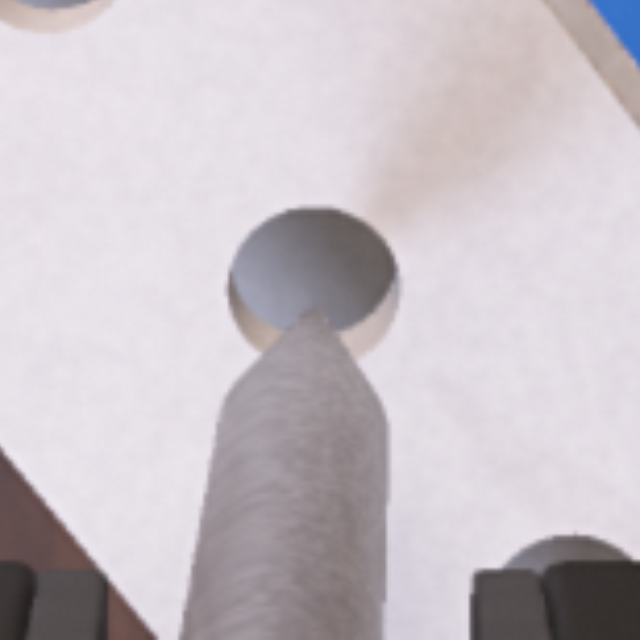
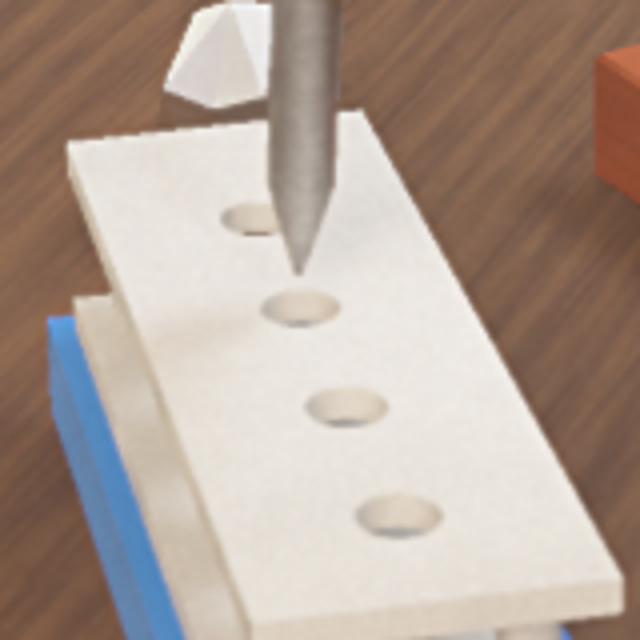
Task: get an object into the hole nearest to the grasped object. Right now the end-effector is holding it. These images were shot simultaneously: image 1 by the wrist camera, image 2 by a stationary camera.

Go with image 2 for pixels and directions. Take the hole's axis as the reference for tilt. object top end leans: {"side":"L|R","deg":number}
{"side":"R","deg":3}
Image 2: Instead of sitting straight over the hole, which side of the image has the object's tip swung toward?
Left
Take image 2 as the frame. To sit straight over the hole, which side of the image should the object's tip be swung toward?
Right
